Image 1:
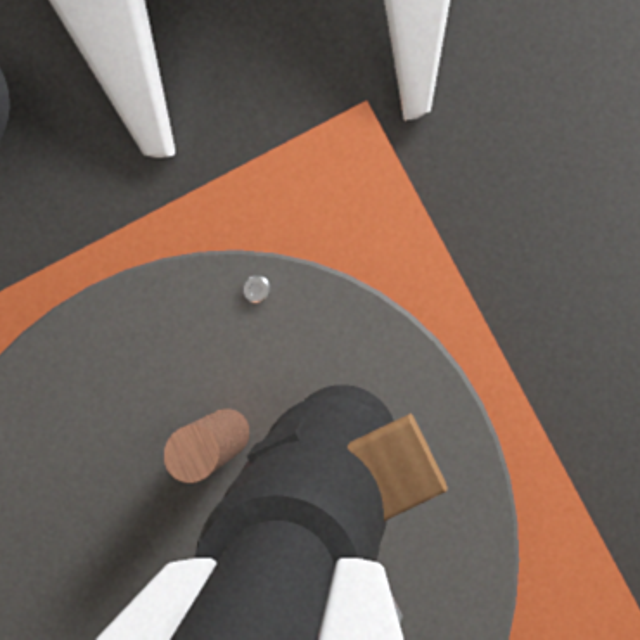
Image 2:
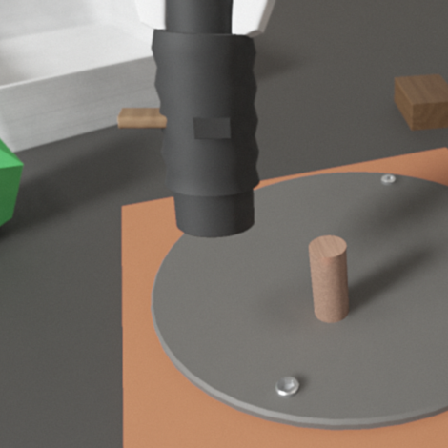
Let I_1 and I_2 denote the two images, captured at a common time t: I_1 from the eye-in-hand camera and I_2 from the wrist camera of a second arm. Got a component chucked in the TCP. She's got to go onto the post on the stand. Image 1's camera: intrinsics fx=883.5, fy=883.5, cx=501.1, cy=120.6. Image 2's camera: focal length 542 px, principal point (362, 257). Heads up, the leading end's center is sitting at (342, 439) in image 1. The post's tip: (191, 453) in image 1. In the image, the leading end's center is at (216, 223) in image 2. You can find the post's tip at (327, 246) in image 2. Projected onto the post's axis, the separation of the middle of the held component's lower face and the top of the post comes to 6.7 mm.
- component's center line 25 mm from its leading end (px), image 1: (310, 507)
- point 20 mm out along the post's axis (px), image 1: (150, 477)
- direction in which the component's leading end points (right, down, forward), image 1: [0.00, -0.02, 1.00]
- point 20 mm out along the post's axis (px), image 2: (322, 175)
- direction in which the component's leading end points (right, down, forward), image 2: [-0.05, 0.91, 0.42]
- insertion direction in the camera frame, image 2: [0.02, 0.80, 0.60]
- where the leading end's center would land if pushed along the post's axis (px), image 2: (220, 245)
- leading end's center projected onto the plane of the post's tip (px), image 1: (347, 432)
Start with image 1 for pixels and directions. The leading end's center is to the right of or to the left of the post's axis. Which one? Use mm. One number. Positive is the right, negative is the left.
26.8
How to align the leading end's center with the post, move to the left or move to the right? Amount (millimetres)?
26.8 mm left
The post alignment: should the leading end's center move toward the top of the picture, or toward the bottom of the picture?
down
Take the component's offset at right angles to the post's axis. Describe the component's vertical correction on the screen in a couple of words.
Move it down
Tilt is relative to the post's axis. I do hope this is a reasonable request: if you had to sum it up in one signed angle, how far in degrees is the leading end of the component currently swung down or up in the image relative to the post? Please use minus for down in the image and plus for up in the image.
+12°
